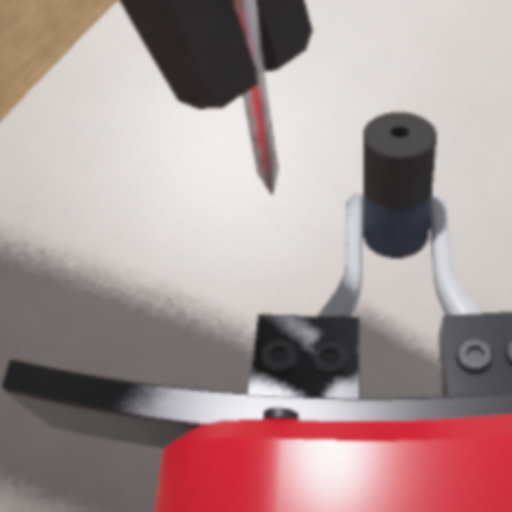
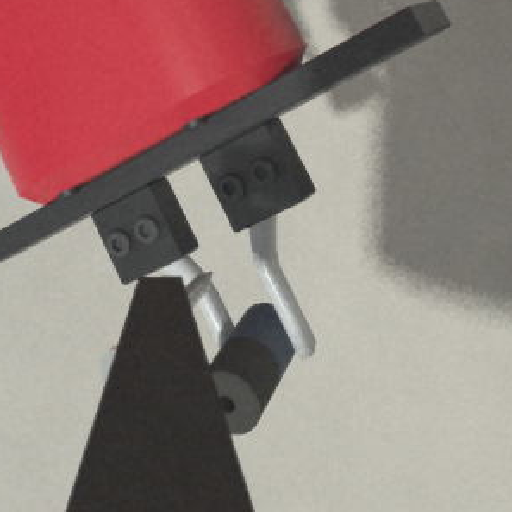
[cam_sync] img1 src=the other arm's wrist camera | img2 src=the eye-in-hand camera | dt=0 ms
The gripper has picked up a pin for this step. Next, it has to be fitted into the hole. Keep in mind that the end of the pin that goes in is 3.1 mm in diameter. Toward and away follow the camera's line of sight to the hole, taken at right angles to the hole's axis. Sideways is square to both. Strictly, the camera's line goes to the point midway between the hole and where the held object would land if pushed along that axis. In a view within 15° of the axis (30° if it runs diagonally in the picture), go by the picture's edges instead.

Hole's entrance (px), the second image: (226, 404)
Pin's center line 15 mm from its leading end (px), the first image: (256, 105)
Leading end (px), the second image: (211, 272)
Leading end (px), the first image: (272, 194)
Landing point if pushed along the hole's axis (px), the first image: (278, 241)
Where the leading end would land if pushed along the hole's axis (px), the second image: (230, 248)
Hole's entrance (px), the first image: (399, 131)
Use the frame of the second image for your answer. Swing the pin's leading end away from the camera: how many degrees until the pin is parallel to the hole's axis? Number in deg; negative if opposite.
-2.6
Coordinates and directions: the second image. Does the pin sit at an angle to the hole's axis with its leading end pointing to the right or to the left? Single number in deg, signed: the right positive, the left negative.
1.7
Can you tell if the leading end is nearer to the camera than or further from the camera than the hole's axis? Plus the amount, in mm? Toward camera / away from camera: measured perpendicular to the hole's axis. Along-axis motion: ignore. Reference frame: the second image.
28 mm nearer
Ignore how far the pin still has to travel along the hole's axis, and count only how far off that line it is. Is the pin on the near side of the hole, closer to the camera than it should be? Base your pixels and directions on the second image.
Yes
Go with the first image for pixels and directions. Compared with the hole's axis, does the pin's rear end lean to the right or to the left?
Left
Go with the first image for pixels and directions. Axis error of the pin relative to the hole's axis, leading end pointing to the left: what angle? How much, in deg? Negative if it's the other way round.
-1.7
